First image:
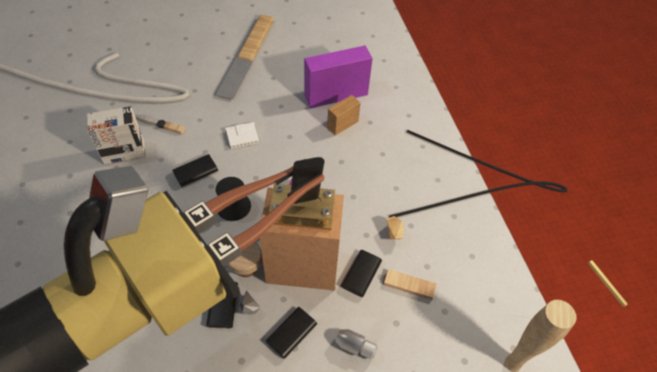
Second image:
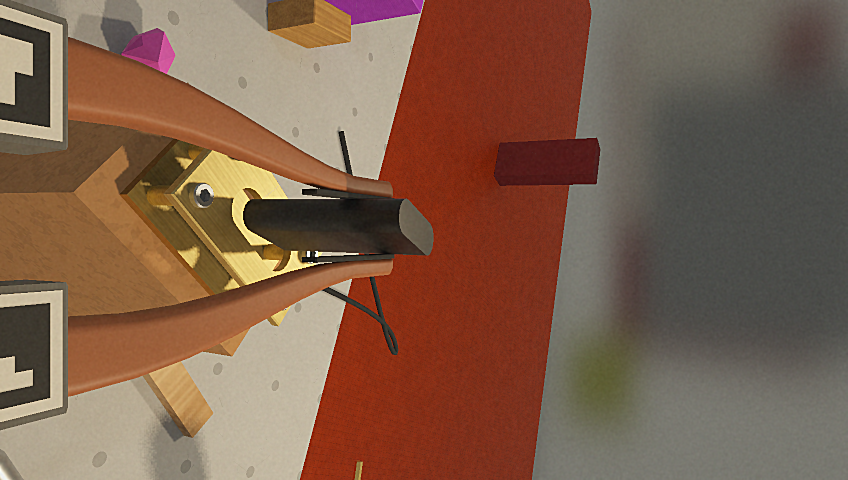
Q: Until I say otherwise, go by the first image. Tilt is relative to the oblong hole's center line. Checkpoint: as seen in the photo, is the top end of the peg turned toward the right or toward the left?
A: right

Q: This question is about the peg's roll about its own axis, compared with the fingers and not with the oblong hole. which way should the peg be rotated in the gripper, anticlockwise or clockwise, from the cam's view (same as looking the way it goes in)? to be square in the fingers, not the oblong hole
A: anticlockwise

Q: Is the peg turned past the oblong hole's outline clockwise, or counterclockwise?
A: counterclockwise

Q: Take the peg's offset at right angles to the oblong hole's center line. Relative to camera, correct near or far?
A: Near

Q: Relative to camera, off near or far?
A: Far

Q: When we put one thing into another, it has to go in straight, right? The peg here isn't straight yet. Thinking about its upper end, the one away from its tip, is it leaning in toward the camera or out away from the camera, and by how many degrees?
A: Out away from the camera, 4 degrees.

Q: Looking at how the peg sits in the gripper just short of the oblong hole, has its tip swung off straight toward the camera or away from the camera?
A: Its tip has swung 4° toward the camera.

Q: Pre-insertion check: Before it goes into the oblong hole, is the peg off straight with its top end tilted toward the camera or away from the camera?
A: Its top end is tilted 4° away from the camera.
